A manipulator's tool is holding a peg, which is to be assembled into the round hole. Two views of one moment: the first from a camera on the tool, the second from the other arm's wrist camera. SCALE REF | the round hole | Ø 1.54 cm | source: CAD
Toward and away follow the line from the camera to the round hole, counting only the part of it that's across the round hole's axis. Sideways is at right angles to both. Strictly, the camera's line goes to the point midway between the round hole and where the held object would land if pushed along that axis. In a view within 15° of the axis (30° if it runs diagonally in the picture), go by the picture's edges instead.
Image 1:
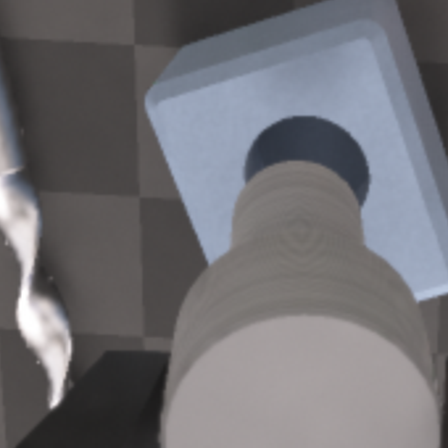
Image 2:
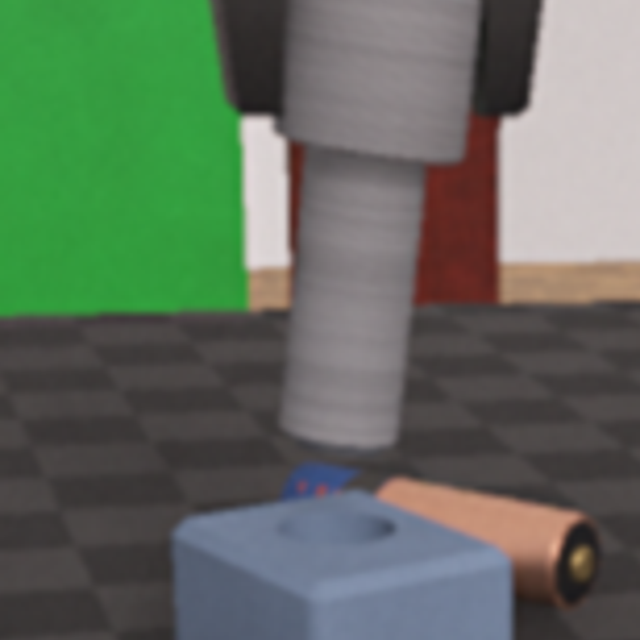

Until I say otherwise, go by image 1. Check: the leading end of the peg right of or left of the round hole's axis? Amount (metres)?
0.000 m

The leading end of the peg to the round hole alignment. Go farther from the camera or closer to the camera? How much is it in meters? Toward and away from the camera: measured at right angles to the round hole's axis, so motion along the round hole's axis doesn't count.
0.001 m closer

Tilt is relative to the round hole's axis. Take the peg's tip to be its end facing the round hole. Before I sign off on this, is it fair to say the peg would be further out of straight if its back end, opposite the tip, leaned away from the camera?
No

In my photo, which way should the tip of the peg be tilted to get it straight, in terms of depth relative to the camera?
Toward the camera

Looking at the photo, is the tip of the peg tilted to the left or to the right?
To the left.

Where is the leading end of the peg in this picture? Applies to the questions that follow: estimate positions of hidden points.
[296, 217]

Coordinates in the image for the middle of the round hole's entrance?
[306, 177]

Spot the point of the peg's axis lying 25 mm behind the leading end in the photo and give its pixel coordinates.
[299, 297]

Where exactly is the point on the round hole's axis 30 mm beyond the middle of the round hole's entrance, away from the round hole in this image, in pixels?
[276, 265]

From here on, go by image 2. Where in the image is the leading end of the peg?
[337, 447]

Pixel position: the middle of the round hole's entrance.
[336, 528]

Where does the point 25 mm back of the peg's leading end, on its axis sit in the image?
[357, 250]

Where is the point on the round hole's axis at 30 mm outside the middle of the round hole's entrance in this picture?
[331, 297]

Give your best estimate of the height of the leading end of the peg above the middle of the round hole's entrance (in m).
0.011

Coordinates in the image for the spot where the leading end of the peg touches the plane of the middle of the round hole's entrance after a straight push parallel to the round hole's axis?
[339, 530]

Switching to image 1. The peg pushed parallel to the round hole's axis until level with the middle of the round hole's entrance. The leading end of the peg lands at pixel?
[307, 187]
